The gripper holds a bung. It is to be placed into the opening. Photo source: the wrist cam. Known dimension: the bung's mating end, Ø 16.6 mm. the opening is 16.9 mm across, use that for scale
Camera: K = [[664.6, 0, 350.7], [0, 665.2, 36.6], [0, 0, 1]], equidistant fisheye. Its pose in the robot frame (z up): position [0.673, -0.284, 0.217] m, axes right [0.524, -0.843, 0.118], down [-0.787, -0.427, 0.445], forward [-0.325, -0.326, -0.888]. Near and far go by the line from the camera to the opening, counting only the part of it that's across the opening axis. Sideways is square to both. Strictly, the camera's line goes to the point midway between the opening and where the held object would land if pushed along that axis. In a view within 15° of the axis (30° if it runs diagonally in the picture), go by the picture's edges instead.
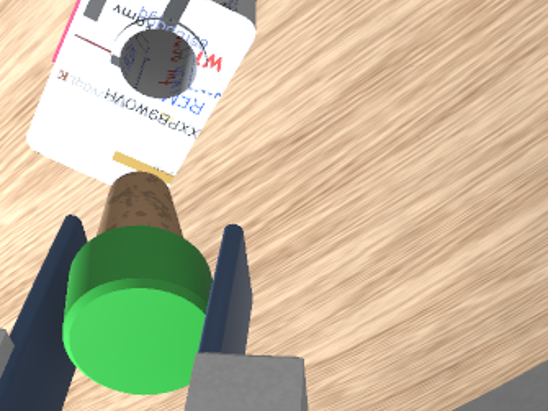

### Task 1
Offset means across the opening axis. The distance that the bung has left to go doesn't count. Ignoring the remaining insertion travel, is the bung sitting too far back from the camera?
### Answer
Yes.
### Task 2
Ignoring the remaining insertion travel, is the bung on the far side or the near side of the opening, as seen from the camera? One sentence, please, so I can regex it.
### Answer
It is on the far side.
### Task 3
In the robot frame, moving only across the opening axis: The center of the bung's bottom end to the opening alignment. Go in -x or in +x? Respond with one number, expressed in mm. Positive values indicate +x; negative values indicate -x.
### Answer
15.7
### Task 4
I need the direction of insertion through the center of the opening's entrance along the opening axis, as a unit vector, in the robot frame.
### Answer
[0.00, 0.00, -1.00]
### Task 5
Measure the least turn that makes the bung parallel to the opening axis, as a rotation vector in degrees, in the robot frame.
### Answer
[-3, -13, 0]
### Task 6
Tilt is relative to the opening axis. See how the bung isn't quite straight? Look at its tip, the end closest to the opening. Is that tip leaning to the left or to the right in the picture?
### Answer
Left
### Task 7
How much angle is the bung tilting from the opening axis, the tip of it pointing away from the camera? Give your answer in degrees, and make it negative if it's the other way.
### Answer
11.7
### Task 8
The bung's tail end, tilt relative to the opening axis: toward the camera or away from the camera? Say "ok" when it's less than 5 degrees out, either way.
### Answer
toward
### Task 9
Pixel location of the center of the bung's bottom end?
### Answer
(139, 199)
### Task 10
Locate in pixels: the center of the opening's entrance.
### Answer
(158, 64)
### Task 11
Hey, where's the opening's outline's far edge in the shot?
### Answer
(150, 97)
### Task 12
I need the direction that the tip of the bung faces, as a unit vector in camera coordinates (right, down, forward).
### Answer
[-0.28, -0.29, 0.92]
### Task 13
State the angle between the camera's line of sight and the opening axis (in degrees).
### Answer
30.1 degrees
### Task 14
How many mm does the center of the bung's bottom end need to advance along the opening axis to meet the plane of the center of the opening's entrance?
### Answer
24.1 mm
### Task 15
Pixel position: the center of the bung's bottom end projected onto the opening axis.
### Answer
(140, 129)
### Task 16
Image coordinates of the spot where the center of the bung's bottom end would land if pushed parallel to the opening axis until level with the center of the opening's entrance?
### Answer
(155, 130)
